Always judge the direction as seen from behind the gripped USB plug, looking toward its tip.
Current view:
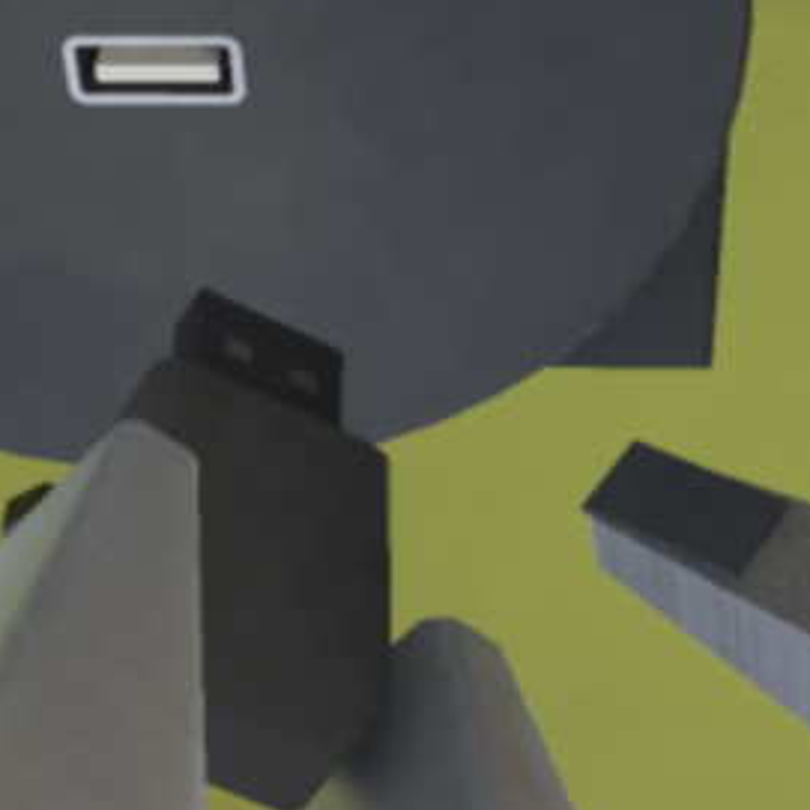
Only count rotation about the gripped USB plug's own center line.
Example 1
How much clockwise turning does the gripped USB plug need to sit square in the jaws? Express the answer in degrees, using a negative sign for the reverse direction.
9.8
